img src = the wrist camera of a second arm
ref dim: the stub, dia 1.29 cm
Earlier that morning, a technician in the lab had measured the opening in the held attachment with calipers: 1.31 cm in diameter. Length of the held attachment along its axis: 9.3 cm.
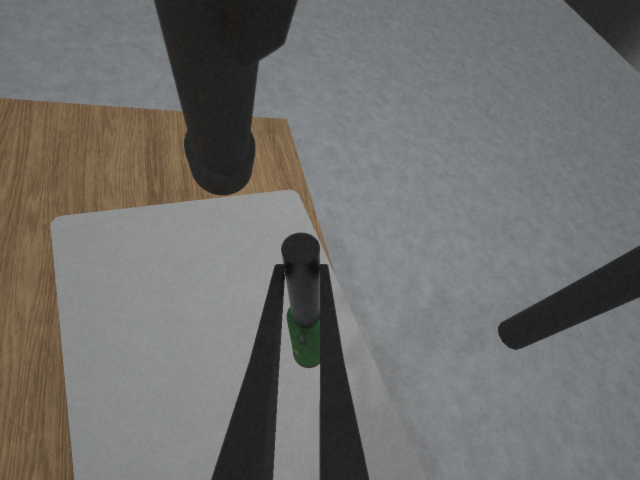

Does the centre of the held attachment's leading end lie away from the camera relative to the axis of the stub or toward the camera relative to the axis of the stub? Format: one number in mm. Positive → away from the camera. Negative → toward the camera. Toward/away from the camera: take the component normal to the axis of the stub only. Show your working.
Leading end at (222, 166), stub at (300, 246)
Gap along the axis ≈ 7.5 mm
Pushed straight on, it lands at (226, 181)
Its miss has a component of 78.3 px away from the camera
Scale that way ≈ 2.25 px/mm
Offset = 78.3 / 2.25 = 34.8 mm
So: +34.8
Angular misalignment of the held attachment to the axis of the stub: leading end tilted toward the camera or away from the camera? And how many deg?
Away, 27°
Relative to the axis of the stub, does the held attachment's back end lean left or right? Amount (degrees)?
Right, 7°
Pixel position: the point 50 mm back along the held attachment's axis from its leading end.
(217, 91)
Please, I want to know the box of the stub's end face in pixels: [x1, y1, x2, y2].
[283, 233, 316, 261]
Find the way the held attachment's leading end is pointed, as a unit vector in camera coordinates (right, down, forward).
[-0.23, 0.14, 0.96]
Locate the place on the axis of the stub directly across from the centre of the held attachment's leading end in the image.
(299, 233)
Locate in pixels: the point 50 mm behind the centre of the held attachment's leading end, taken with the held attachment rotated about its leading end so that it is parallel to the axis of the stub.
(176, 18)
